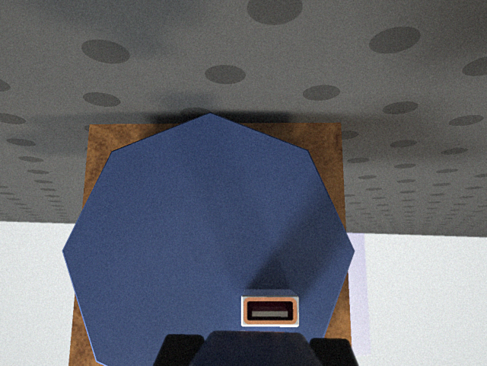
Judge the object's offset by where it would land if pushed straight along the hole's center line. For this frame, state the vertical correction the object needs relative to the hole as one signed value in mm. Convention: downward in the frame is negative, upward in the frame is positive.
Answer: +4 mm
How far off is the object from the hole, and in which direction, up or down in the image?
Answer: 4 mm down
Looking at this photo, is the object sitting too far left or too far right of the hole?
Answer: It's sitting too far left.
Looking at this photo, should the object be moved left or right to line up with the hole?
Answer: It should be moved right.
